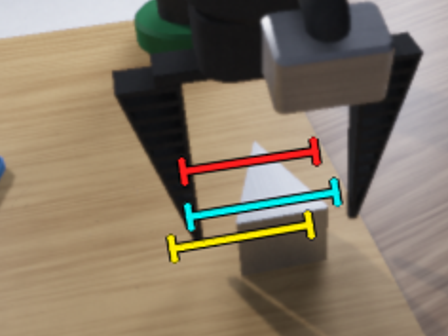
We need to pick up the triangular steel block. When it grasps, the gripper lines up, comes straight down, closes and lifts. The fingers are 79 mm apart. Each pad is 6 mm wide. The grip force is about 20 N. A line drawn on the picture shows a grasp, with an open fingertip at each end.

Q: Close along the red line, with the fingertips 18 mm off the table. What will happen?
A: The fingers miss it, and close on air.
